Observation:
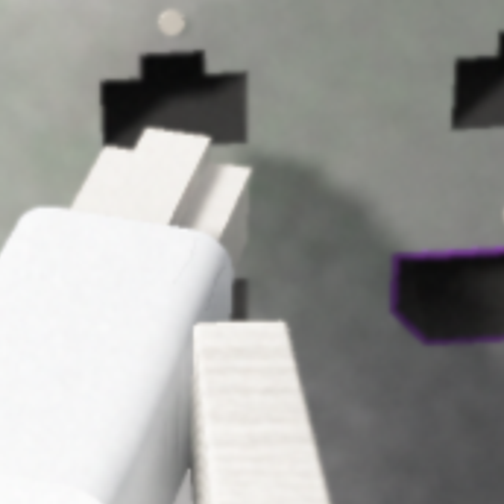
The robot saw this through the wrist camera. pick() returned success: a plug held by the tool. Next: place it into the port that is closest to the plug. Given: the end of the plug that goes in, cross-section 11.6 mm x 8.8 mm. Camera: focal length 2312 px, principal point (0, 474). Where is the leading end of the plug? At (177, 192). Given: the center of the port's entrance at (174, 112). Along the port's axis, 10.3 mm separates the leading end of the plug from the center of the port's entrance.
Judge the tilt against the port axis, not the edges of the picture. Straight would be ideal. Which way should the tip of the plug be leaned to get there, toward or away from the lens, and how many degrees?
Toward the lens, 4°
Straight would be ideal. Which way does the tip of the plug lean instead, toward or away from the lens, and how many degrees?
Away from the lens, 4°
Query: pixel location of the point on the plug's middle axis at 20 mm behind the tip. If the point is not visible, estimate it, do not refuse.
(105, 337)
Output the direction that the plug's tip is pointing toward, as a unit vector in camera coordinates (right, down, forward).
[0.31, -0.61, 0.73]
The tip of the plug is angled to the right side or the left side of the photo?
It is angled to the right side.
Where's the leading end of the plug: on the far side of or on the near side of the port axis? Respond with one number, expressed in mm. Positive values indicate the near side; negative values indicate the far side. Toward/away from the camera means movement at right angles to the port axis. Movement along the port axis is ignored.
-0.7
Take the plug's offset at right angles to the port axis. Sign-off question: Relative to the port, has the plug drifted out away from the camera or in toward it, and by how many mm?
Out away from the camera, 0.7 mm
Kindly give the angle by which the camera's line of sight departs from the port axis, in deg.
33
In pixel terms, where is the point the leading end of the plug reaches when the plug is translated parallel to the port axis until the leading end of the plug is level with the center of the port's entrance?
(169, 120)
